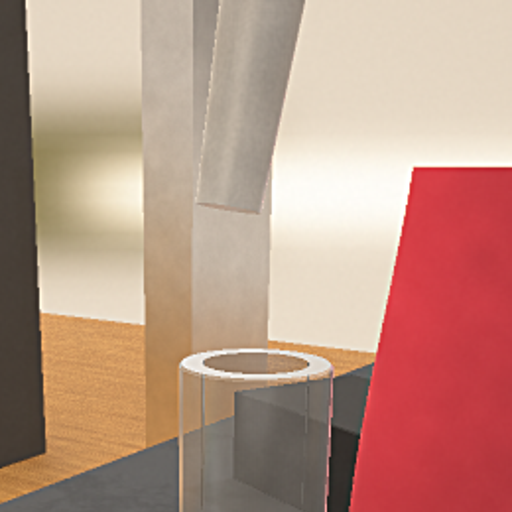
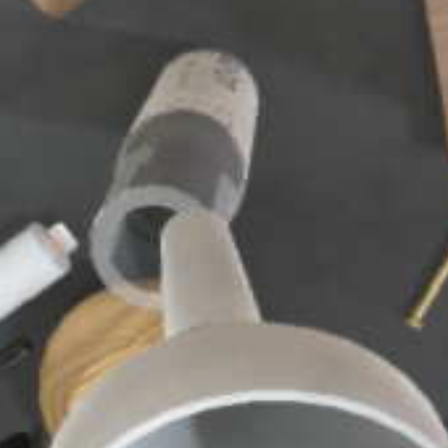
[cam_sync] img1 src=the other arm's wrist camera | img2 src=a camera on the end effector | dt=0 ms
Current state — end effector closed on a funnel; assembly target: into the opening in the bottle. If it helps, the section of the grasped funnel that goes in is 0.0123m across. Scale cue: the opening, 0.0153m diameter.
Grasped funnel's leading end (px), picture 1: [228, 208]
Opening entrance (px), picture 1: [255, 362]
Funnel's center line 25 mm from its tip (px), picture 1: [257, 30]
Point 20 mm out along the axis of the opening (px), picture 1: [259, 218]
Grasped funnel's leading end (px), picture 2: [195, 240]
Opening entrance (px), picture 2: [155, 249]
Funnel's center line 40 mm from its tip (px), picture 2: [229, 412]
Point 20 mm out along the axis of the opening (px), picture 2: [137, 303]
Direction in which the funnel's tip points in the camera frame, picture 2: [0.00, -0.28, 0.96]
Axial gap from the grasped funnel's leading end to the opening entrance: 20.7 mm
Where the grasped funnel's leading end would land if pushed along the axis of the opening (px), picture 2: [208, 190]
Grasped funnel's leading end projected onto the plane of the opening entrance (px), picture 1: [226, 345]
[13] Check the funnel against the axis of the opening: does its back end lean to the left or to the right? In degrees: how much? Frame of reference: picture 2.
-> Right, 11 deg
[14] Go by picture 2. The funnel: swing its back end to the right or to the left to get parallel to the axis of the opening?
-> Left
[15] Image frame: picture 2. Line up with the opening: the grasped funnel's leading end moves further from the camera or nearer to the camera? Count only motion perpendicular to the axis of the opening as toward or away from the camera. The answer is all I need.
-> Further
